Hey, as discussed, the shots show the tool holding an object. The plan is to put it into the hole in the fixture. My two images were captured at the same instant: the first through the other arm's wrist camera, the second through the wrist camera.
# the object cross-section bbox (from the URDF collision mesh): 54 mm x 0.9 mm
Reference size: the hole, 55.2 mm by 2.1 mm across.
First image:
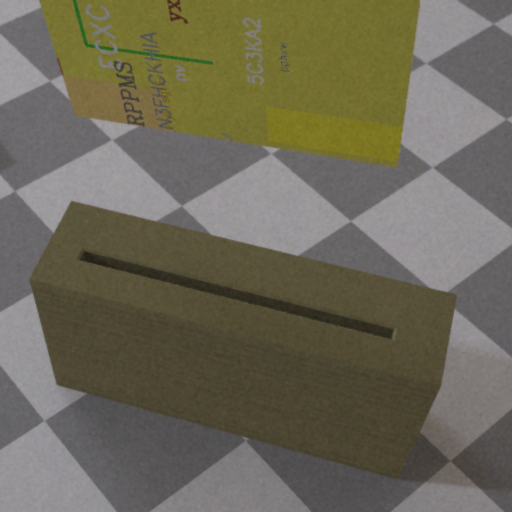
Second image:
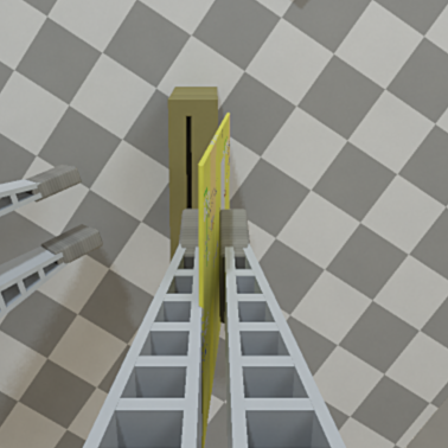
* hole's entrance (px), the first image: [233, 292]
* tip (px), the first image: [230, 139]
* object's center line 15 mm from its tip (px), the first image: [222, 67]
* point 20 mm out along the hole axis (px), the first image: [238, 212]
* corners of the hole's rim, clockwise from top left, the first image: [85, 249], [393, 327], [391, 337], [80, 258]
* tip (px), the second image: [228, 189]
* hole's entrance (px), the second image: [189, 185]
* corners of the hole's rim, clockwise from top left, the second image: [185, 117], [191, 117], [192, 251], [187, 251]
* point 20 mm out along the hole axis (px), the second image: [186, 205]
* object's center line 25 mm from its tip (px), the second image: [223, 211]
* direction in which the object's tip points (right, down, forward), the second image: [0.08, -0.07, 0.99]
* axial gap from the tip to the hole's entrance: 20.2 mm
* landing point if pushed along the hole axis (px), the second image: [226, 172]
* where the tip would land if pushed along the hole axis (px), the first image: [226, 222]
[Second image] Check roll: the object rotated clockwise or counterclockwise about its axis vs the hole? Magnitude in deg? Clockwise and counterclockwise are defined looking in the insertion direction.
0°
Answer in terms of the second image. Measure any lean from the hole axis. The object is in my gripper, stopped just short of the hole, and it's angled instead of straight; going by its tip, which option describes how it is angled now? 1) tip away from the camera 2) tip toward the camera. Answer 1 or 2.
1
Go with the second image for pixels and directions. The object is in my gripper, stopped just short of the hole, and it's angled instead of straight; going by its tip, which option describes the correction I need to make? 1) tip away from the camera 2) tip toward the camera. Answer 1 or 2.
2
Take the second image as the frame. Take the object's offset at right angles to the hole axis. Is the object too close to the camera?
Yes.
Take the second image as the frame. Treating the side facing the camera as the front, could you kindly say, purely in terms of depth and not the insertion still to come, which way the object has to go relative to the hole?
Toward the back
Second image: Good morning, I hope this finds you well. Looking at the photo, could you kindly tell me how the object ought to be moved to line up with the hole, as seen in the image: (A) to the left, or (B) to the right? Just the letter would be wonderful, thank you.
A
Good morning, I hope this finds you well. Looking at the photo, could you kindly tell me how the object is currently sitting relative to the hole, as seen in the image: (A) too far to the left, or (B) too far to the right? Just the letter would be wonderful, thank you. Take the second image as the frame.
B
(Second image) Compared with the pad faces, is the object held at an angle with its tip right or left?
right
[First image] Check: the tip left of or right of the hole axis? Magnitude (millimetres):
1.9 mm left
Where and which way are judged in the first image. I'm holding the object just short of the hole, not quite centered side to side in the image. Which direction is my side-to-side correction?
Rightward.
